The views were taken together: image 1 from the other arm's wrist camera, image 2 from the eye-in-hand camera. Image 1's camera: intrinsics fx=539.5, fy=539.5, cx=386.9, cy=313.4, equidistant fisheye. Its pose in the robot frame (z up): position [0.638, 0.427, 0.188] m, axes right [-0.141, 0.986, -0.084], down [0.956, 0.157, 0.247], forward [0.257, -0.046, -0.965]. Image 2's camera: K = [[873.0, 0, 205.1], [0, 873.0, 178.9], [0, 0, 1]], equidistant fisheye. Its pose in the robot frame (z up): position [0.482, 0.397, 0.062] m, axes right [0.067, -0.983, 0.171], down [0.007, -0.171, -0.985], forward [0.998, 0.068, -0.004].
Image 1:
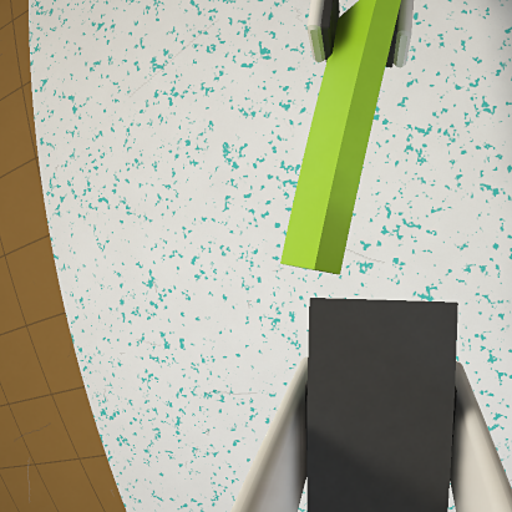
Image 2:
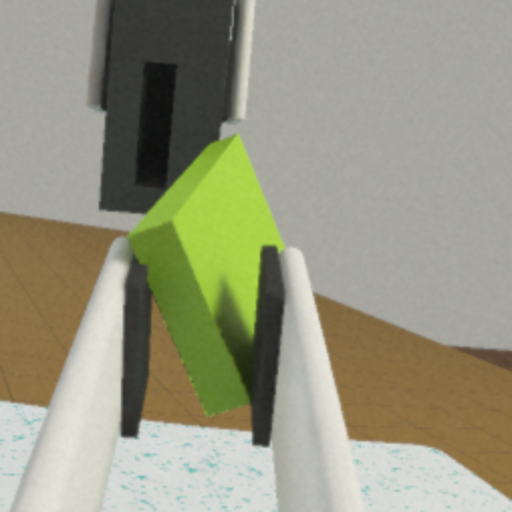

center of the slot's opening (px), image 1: (391, 300)
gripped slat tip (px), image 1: (307, 268)
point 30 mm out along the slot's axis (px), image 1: (395, 169)
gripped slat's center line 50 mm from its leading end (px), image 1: (349, 81)
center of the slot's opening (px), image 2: (155, 126)
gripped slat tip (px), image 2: (248, 197)
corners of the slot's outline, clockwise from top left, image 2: (144, 61), (177, 64), (166, 189), (133, 186)
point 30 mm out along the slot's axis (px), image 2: (148, 155)
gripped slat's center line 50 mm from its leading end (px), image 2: (215, 267)
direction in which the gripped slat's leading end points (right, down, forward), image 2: [0.15, -0.20, 0.97]
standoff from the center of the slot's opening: 7 mm
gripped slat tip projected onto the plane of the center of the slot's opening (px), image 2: (246, 188)
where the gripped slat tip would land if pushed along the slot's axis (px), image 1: (306, 297)

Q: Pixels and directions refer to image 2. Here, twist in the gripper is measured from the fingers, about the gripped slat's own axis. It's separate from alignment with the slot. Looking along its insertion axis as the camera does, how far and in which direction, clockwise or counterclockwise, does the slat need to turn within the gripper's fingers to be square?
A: It needs to turn 26° clockwise in the fingers.

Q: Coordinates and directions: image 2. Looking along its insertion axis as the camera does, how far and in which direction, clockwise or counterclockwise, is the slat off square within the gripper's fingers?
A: It's 26° counterclockwise off square in the fingers.

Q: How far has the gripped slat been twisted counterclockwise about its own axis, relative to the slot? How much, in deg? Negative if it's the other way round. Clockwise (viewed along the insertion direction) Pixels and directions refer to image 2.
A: 28

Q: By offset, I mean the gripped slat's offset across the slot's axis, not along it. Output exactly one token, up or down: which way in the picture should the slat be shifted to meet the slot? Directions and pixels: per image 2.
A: up

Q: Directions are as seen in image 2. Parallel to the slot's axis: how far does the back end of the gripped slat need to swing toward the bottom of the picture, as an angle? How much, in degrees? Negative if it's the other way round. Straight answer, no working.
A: 2

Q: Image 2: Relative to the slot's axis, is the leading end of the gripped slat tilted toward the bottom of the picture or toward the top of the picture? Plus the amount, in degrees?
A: down, 2°

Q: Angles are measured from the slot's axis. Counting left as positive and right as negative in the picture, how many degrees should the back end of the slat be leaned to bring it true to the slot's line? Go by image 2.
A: -10°

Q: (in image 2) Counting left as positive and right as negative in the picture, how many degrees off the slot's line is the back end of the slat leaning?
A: 10°

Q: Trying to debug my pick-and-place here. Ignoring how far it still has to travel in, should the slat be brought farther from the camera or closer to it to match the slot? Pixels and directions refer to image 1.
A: Closer
